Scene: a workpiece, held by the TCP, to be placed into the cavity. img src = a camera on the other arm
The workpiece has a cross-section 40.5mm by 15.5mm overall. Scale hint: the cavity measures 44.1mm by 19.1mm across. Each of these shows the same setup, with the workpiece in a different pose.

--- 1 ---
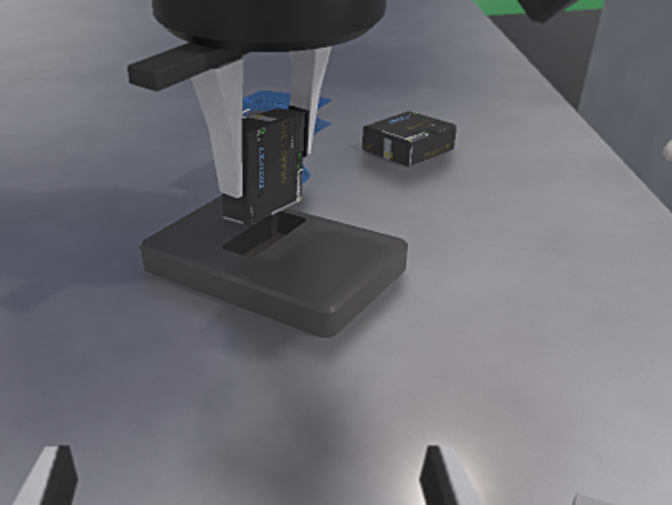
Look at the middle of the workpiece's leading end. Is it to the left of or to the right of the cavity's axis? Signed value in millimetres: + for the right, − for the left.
0
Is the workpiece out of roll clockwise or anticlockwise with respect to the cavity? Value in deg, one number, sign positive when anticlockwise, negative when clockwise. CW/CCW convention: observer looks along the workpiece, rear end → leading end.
0
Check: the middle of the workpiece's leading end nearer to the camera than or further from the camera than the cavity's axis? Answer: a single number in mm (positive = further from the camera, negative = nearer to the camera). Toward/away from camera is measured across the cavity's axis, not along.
0
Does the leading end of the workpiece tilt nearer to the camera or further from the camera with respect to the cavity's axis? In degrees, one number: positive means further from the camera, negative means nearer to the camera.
-5
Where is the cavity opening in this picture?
(265, 232)
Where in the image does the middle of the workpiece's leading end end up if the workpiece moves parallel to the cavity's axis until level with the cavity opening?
(265, 232)

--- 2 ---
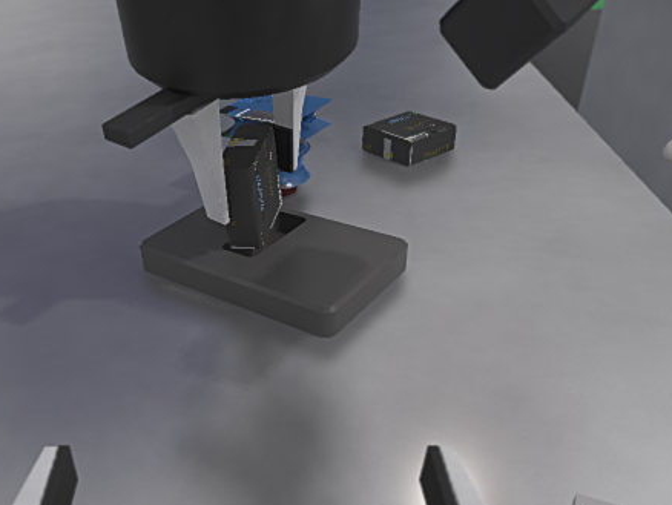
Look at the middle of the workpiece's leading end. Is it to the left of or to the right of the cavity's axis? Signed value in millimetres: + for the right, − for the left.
-3
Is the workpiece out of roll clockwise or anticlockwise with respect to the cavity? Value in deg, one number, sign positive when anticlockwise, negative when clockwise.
22
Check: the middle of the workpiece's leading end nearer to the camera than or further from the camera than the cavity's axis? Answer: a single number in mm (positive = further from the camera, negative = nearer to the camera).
3
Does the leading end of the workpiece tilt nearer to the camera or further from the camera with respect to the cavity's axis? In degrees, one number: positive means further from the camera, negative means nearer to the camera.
6
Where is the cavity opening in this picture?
(265, 232)
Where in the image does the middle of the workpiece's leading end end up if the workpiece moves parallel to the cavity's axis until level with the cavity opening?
(257, 230)

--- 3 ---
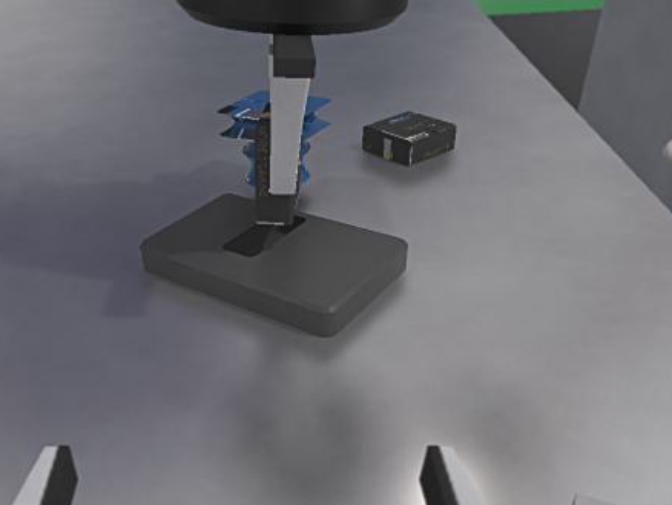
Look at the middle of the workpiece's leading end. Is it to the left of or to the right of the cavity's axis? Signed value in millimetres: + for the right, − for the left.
7
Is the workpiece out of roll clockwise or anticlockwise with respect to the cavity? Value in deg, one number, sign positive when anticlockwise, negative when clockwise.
29
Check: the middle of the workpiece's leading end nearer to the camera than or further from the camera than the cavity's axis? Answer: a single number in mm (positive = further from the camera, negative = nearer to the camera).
0
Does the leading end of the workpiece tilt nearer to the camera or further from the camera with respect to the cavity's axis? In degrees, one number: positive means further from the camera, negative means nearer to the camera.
-1
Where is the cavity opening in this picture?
(265, 232)
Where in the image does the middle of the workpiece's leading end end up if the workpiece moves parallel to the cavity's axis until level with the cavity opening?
(280, 232)

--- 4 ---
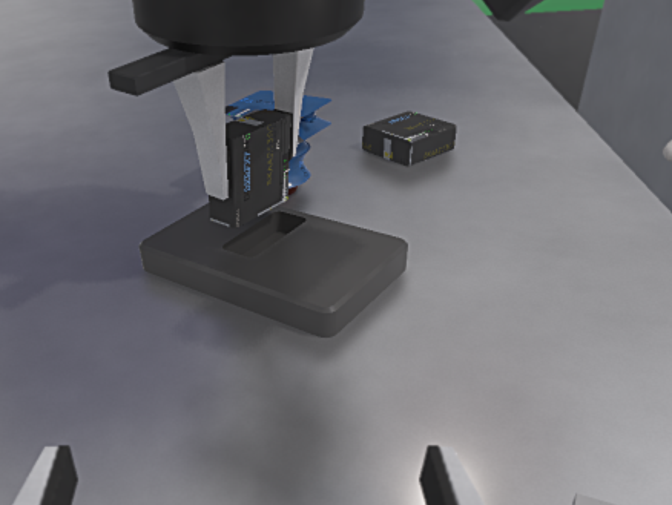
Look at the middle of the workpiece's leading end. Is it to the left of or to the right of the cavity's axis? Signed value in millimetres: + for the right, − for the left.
-6
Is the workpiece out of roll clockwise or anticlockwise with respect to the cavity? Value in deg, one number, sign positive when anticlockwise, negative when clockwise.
0
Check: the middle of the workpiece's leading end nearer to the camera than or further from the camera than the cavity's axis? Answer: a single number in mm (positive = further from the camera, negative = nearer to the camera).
4
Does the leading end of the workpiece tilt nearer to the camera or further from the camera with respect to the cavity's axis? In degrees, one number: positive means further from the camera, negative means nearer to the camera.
-1
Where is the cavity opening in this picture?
(265, 232)
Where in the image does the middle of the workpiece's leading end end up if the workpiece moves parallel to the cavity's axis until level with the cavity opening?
(251, 229)

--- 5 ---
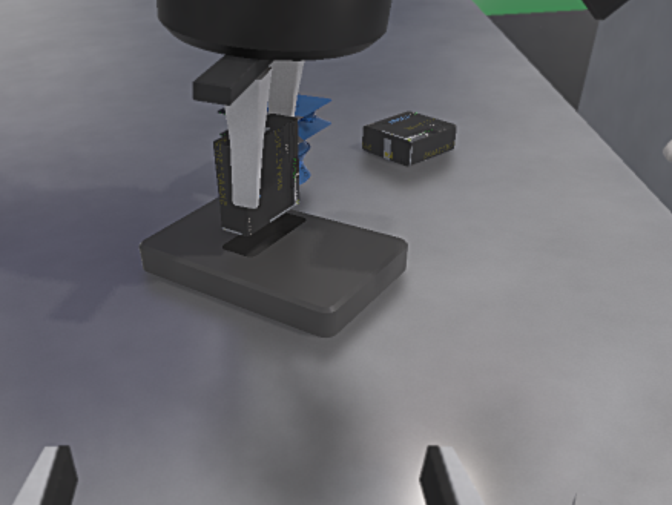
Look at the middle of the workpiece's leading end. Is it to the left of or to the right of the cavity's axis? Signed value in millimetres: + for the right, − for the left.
-1
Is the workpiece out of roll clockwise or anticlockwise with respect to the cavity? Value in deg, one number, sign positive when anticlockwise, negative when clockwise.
0
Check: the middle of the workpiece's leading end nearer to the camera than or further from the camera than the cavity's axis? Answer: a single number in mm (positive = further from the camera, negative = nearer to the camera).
0
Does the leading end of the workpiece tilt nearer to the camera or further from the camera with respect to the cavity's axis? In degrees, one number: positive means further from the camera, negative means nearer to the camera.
0
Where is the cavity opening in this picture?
(265, 232)
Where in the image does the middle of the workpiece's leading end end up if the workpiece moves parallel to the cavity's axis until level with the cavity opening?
(263, 232)

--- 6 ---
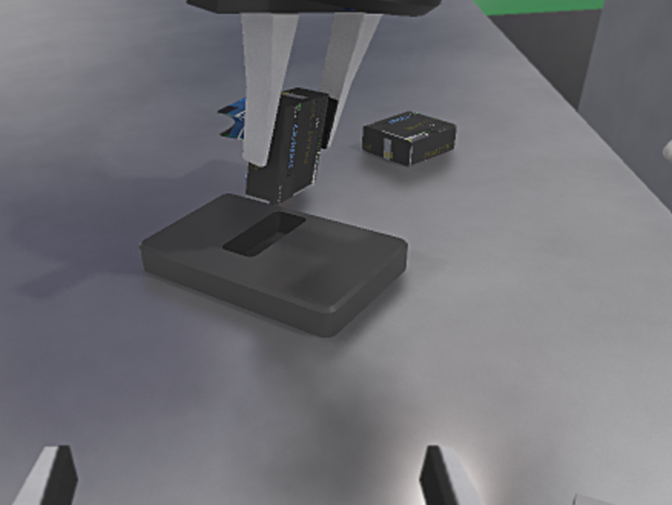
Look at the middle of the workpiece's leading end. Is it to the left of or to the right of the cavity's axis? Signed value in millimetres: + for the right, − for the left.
8
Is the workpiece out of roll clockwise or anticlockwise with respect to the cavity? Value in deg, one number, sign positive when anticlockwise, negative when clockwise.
9
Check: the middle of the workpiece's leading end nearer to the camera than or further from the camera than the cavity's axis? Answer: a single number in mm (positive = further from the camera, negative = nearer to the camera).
-3
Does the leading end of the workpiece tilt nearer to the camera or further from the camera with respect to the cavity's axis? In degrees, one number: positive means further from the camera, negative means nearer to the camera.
-5
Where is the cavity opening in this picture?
(265, 232)
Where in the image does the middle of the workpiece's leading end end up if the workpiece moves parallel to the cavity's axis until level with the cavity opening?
(283, 234)

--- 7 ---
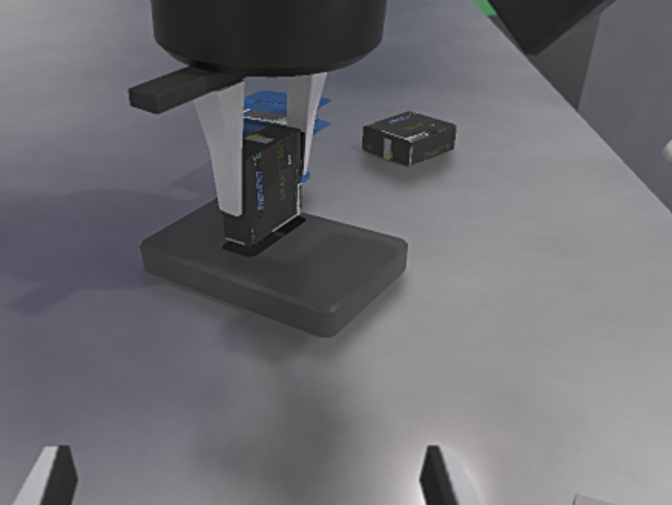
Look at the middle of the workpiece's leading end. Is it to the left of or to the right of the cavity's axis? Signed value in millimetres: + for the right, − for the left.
0
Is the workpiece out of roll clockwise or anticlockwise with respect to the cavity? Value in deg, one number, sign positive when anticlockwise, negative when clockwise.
0
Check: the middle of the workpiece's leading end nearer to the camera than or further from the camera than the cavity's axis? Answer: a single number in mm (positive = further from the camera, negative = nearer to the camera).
0
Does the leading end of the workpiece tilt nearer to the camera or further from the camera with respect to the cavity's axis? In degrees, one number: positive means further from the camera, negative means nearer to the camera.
0
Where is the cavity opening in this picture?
(265, 232)
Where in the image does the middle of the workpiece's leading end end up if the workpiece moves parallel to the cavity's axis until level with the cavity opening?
(265, 232)
